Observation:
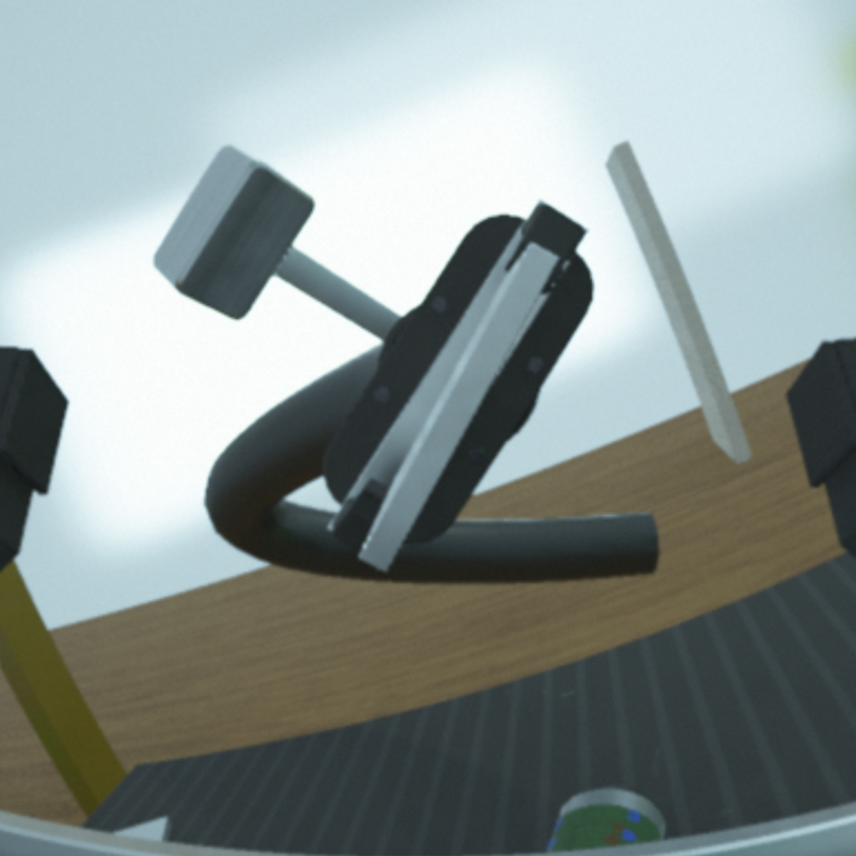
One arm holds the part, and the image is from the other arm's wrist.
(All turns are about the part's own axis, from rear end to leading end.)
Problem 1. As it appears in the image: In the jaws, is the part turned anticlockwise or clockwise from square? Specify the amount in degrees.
4 deg anticlockwise
